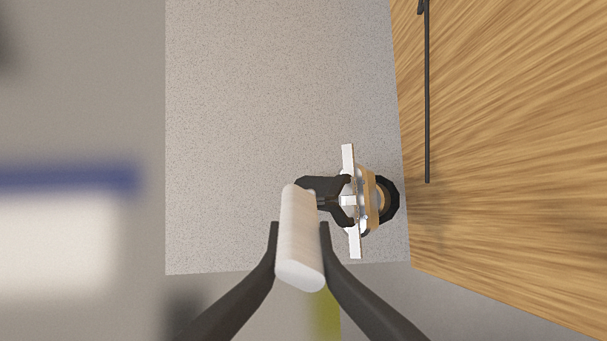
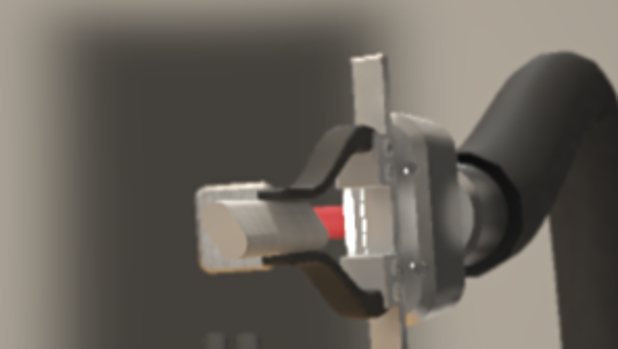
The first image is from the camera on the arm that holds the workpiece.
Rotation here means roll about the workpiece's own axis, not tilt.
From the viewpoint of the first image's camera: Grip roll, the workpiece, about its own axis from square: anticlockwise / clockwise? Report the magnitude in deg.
Clockwise, 31.9°
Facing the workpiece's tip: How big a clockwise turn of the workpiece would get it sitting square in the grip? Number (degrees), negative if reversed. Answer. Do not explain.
31.9
